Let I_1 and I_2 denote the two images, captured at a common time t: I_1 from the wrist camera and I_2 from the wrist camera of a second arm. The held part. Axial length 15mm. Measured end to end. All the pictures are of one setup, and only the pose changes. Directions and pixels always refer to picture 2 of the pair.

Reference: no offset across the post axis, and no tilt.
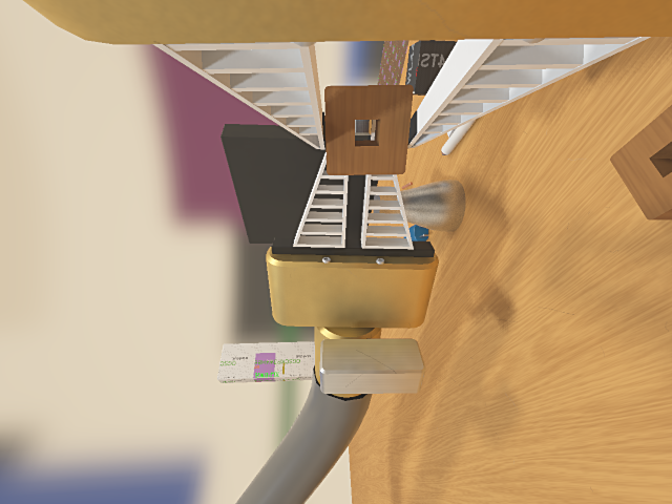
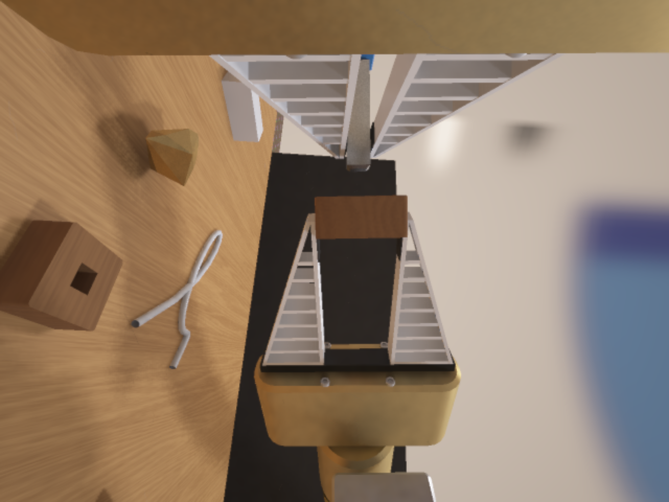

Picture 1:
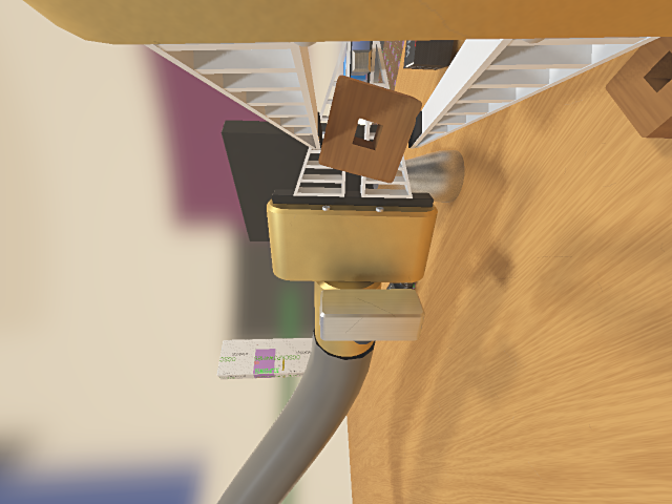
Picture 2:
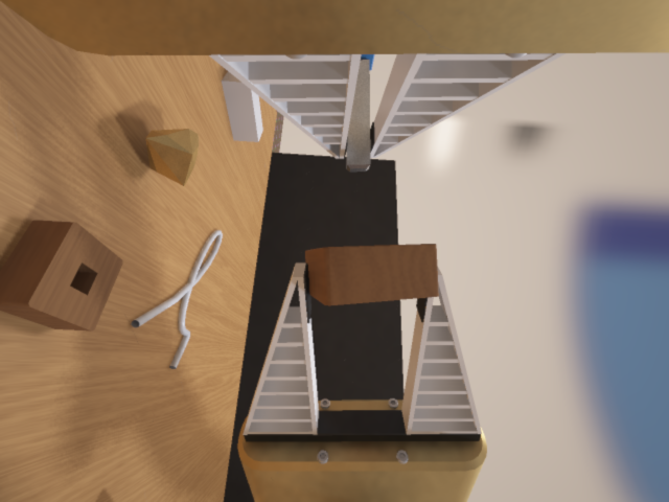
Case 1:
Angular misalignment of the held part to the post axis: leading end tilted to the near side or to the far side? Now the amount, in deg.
far side, 5 degrees
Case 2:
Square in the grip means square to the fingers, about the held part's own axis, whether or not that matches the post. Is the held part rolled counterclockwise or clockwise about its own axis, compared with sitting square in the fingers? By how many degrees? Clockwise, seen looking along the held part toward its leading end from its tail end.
clockwise, 15 degrees
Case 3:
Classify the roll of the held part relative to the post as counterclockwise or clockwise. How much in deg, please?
clockwise, 15 degrees
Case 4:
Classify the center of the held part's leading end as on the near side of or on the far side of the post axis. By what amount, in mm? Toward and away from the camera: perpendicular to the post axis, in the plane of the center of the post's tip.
near side, 27.7 mm
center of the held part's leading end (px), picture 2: (363, 247)
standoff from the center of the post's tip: 30.6 mm

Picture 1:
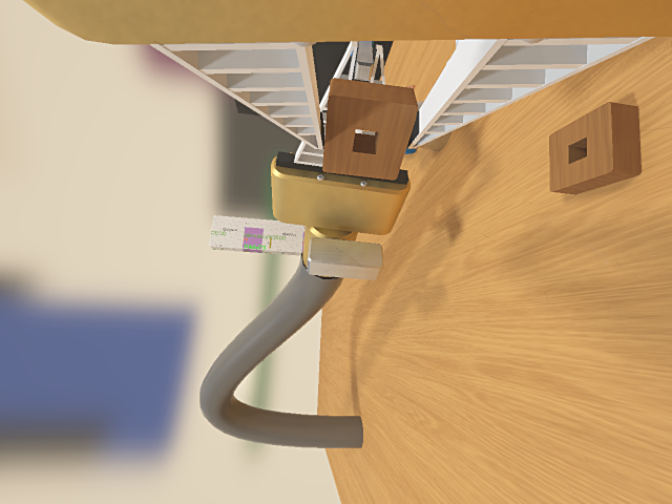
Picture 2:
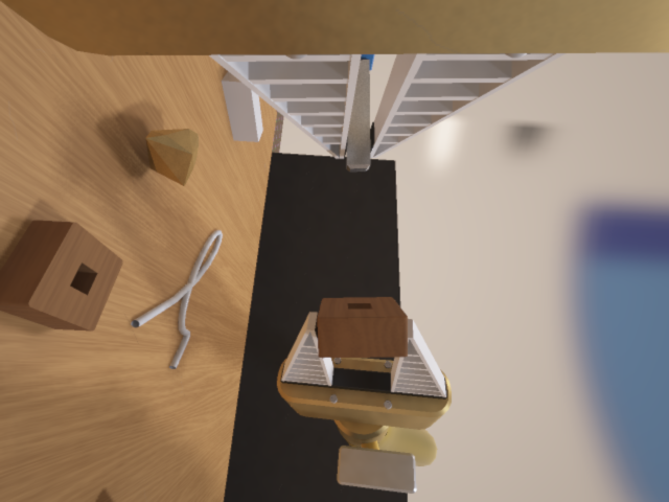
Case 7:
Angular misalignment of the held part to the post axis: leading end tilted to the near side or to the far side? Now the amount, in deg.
far side, 1 degree
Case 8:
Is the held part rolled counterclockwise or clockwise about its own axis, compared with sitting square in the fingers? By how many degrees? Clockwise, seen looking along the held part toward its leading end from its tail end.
clockwise, 7 degrees
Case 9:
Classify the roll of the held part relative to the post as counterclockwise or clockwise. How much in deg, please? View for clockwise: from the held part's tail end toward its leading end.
0 degrees
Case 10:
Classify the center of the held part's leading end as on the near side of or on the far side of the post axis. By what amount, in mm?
0.0 mm
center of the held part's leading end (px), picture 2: (359, 306)
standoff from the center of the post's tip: 57.5 mm

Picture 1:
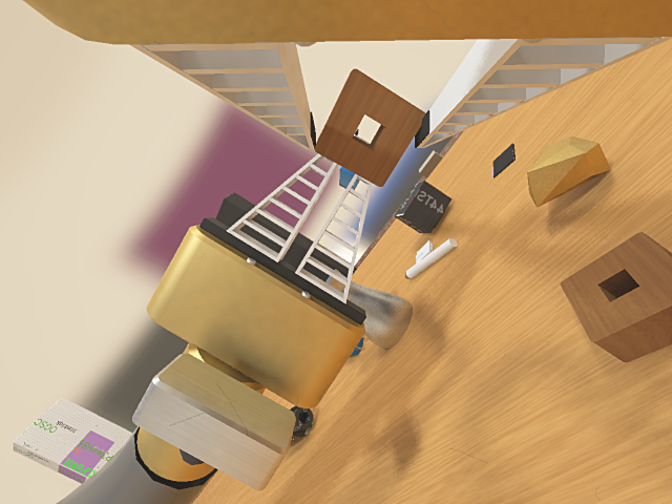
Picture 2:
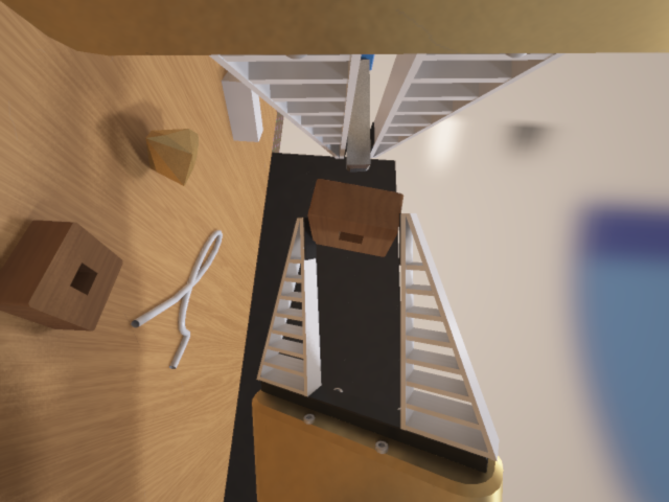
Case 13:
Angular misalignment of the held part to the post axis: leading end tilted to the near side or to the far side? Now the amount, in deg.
far side, 22 degrees
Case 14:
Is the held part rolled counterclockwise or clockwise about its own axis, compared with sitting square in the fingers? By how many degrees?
clockwise, 29 degrees
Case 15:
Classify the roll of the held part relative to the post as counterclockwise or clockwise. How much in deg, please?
counterclockwise, 1 degree
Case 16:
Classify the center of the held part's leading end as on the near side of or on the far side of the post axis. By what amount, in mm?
far side, 4.7 mm
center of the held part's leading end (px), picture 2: (357, 205)
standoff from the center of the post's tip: 14.2 mm

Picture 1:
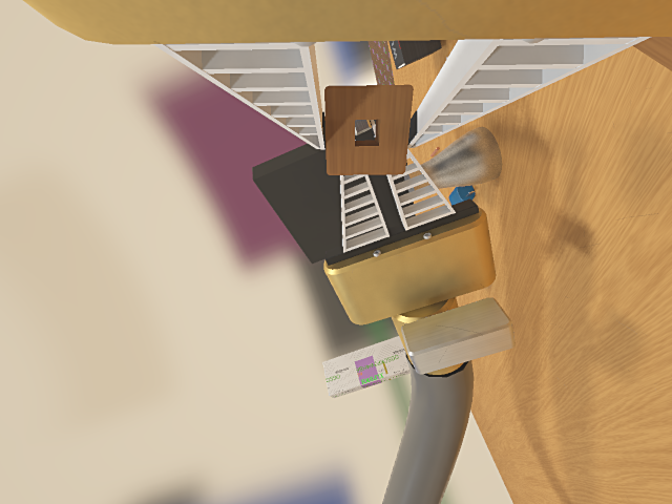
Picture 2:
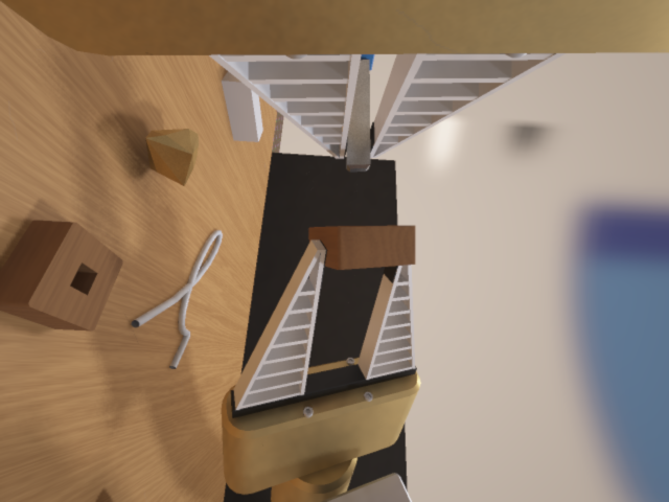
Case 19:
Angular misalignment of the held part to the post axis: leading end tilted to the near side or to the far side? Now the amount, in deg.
0 degrees
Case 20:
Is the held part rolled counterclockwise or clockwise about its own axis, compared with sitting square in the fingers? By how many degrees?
0 degrees
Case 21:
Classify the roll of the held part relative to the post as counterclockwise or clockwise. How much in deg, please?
clockwise, 24 degrees
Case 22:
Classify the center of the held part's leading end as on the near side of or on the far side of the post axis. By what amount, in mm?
far side, 0.2 mm
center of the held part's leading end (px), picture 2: (358, 226)
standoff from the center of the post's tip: 23.4 mm

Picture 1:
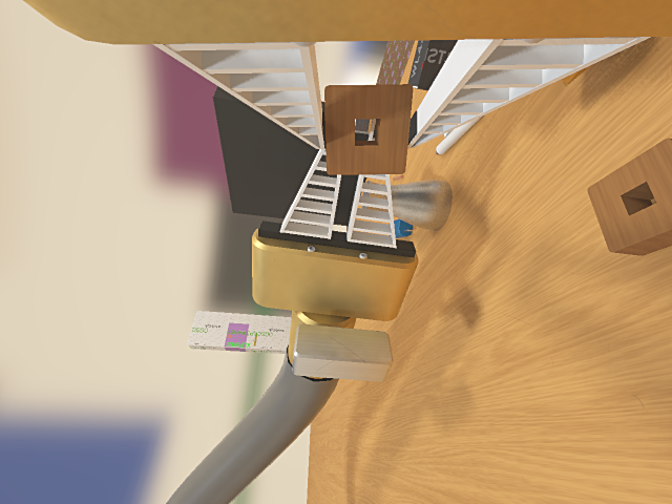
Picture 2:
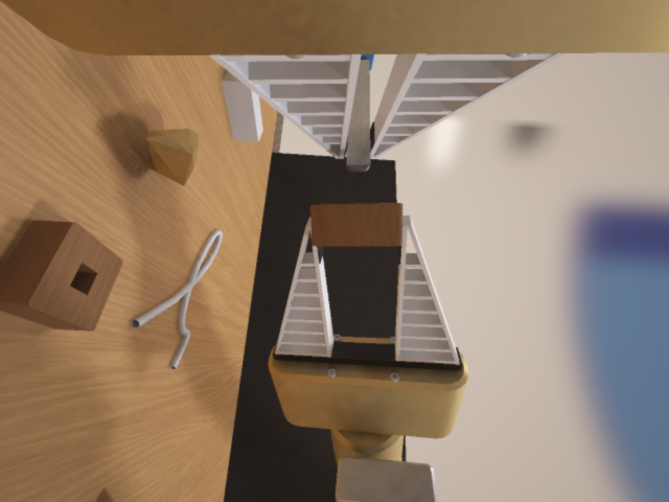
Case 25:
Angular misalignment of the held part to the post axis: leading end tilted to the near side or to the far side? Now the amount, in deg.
near side, 5 degrees
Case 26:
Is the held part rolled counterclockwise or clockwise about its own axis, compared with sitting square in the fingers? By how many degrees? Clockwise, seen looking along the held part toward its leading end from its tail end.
0 degrees
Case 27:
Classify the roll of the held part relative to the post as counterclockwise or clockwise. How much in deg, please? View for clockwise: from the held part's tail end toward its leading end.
counterclockwise, 7 degrees
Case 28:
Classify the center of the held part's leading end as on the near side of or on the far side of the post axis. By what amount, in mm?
far side, 0.2 mm
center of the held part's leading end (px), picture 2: (358, 203)
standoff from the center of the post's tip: 13.9 mm
